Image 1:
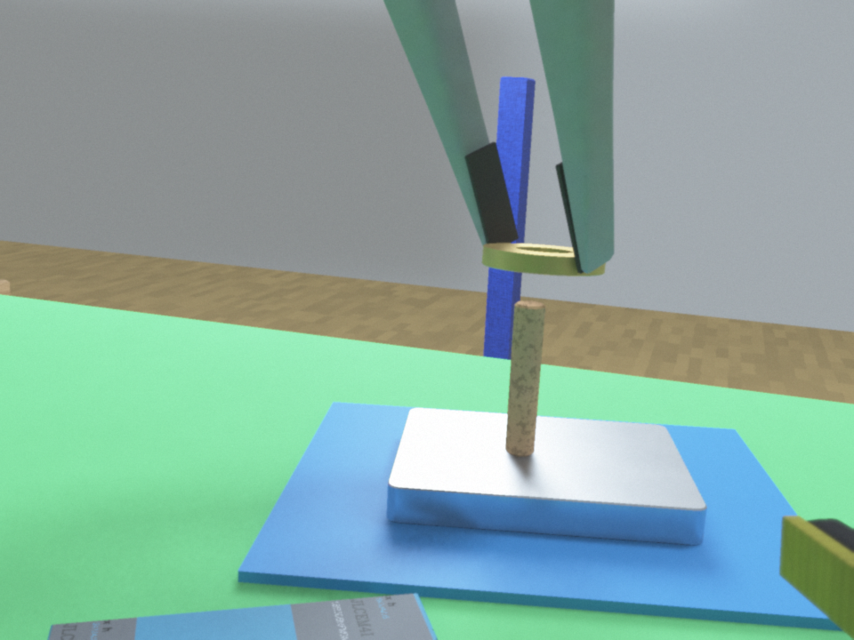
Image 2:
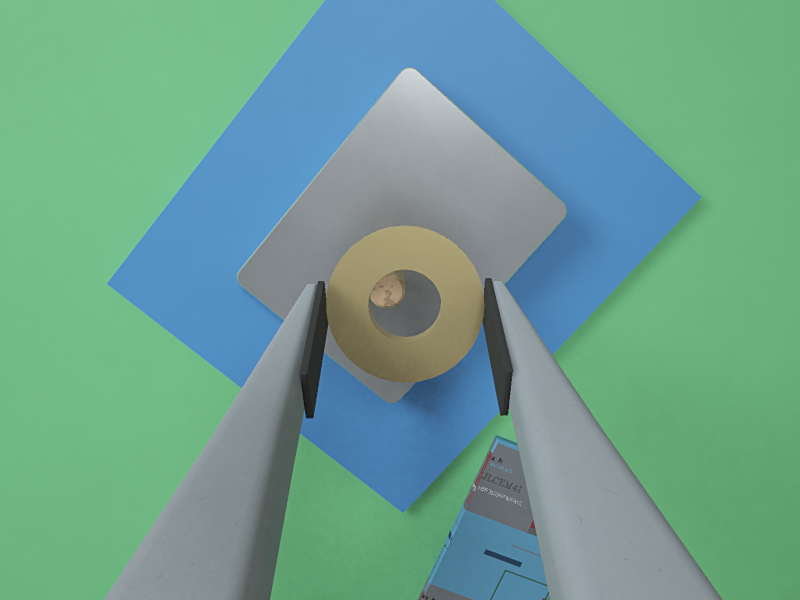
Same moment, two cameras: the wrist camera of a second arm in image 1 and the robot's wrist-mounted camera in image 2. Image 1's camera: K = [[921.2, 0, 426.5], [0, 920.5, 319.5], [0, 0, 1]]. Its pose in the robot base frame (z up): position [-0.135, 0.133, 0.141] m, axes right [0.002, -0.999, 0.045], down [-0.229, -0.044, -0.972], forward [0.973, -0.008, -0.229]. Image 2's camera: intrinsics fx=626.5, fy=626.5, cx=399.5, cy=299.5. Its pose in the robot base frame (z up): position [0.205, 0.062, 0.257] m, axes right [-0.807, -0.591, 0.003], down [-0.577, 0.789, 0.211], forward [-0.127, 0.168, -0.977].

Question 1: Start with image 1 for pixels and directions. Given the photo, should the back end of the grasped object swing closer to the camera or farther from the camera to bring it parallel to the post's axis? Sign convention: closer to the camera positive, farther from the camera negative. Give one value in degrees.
+4
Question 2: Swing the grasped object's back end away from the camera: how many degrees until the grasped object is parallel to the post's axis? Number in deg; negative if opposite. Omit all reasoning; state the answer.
-4
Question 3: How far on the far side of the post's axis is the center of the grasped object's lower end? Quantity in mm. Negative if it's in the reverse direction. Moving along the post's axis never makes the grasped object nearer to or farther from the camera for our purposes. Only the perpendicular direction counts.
-4.3
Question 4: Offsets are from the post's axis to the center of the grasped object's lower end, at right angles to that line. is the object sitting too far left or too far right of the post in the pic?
too far right
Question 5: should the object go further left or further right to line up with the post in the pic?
further left
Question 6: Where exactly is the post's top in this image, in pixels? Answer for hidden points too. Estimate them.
(530, 303)
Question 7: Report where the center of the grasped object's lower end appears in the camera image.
(542, 268)
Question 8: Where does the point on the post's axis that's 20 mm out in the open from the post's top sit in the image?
(534, 248)
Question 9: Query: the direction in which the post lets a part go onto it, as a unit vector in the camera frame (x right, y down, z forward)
[-0.05, 0.97, 0.23]
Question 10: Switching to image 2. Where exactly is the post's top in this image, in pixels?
(386, 291)
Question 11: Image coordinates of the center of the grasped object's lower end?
(405, 302)
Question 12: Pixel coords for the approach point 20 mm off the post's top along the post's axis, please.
(385, 305)
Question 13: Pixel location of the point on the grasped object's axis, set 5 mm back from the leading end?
(404, 305)
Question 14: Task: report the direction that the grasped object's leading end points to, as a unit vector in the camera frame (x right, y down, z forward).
[0.03, -0.16, 0.99]
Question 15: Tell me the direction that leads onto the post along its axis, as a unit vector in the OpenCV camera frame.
[0.00, -0.21, 0.98]
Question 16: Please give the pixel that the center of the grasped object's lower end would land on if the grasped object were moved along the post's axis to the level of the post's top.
(404, 292)
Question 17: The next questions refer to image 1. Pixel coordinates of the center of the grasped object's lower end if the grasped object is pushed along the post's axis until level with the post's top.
(539, 306)
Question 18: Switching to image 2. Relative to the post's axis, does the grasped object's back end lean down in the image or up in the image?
Up
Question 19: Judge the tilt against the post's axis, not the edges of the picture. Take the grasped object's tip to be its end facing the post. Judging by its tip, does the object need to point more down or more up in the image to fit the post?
up
